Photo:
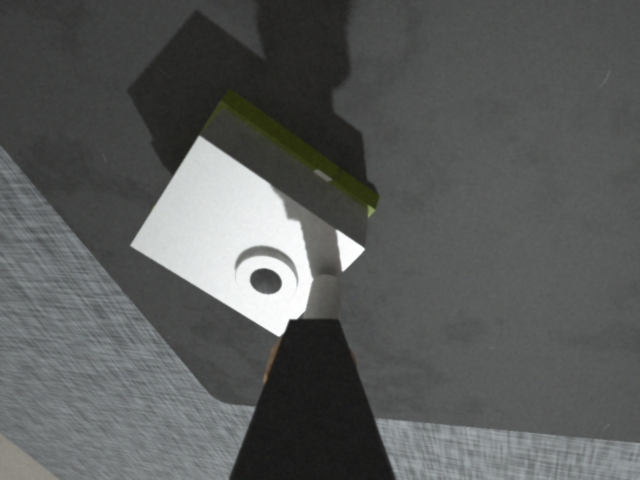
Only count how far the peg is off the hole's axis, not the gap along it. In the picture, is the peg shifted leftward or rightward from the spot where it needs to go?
It's shifted rightward.
